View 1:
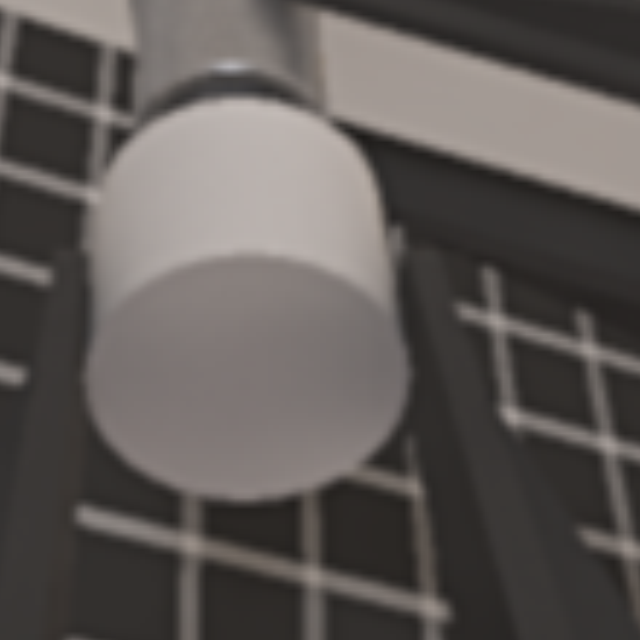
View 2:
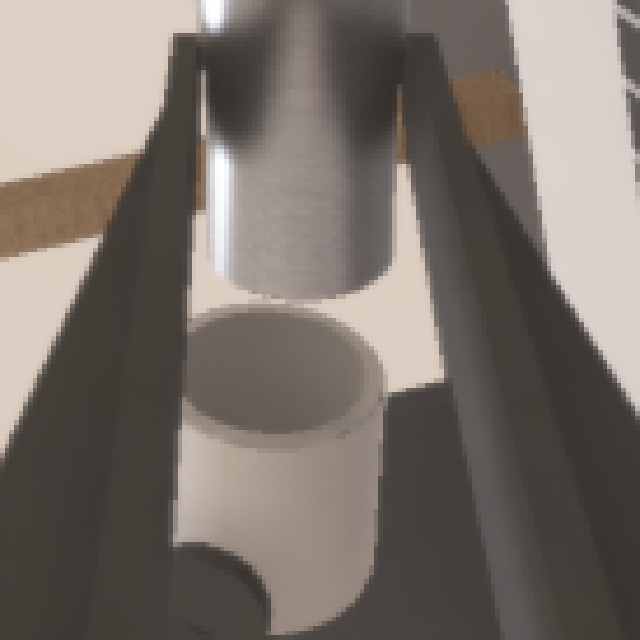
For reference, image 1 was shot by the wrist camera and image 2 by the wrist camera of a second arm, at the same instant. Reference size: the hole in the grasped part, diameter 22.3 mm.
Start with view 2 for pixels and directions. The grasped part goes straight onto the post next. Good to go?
Not yet. Tilt the grasped part's tail end 2° right, pivoting on its leading end. Shift the grasped part 3.4 mm right and 0.9 mm toward the camera. Then push it straight on.
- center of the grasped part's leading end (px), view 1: (237, 215)
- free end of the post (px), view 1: (232, 148)
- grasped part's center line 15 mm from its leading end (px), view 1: (243, 321)
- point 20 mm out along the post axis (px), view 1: (239, 278)
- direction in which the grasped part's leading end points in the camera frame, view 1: [0.02, -0.47, 0.88]
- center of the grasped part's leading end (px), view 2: (268, 367)
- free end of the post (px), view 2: (300, 250)
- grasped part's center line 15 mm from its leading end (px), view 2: (263, 483)
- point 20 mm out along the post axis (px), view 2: (298, 412)
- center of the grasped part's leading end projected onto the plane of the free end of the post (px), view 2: (269, 245)
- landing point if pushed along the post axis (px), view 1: (232, 120)
